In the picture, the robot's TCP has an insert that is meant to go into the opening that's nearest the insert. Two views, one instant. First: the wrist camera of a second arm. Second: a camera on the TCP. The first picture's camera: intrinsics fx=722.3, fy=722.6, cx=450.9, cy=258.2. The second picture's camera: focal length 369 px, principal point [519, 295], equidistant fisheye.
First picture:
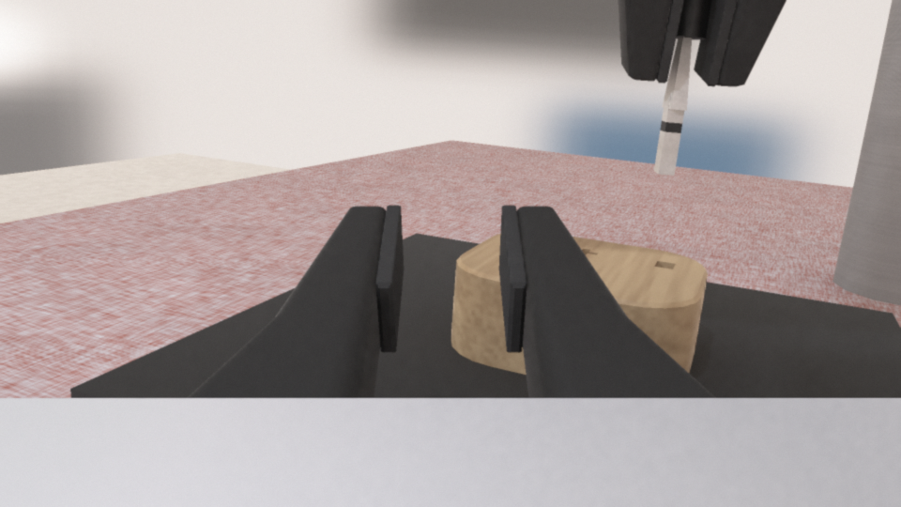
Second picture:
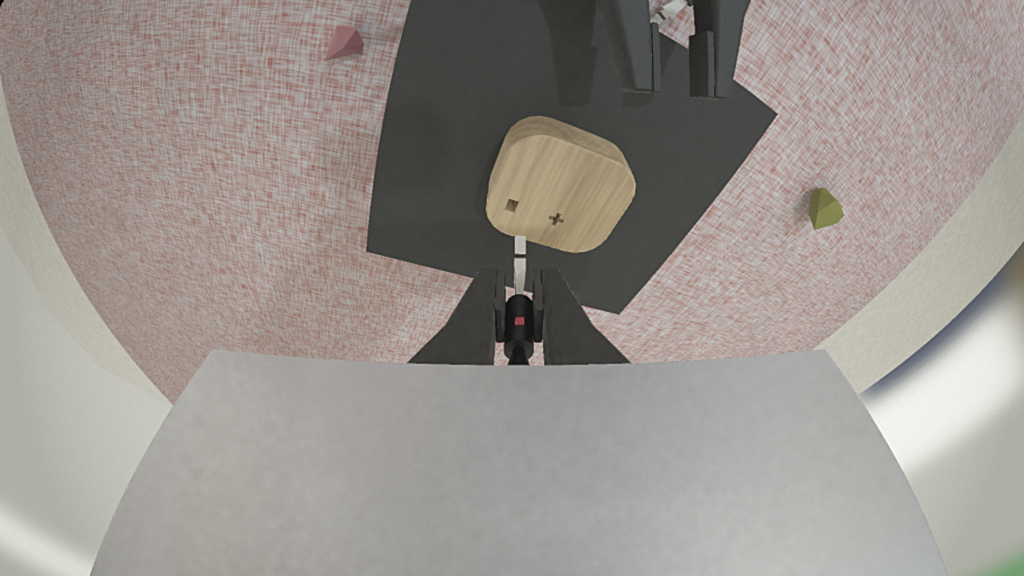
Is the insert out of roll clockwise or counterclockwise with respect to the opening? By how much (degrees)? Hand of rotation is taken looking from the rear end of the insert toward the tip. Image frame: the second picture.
19 deg counterclockwise
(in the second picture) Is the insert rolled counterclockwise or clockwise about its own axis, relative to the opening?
Counterclockwise
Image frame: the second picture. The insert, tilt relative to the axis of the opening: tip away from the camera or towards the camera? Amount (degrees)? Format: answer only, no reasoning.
1 deg towards
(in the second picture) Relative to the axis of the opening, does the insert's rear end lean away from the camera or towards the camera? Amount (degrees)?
1 deg away
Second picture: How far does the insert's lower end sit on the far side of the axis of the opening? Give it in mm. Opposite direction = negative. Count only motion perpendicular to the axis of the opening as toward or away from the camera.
0
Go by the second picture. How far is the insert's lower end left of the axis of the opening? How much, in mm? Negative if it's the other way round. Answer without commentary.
-3
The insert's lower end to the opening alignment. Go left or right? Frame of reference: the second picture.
Left
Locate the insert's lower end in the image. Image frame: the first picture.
[663, 173]
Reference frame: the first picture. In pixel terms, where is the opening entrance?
[665, 265]
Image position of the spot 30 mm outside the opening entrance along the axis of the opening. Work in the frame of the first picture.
[687, 116]
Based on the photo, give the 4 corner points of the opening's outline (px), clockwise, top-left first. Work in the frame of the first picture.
[657, 260], [675, 263], [673, 269], [654, 266]
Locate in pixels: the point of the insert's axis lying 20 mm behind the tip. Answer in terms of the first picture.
[680, 69]
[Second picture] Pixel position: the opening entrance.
[511, 205]
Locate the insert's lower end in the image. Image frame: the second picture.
[520, 240]
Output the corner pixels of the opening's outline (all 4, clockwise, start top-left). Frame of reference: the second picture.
[508, 198], [519, 201], [514, 212], [504, 209]
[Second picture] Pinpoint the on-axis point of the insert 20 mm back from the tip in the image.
[519, 289]
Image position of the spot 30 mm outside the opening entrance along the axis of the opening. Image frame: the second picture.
[510, 265]
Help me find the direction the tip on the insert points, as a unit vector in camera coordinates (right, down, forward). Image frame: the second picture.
[0.01, -0.76, 0.65]
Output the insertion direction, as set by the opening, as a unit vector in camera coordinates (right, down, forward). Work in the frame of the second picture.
[0.00, -0.75, 0.66]
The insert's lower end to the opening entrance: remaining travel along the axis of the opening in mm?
19 mm
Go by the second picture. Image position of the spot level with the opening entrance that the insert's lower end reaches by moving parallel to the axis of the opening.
[520, 206]
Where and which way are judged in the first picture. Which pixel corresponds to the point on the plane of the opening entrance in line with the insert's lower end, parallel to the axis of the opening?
[650, 263]
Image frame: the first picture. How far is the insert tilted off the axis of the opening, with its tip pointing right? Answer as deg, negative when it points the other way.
0
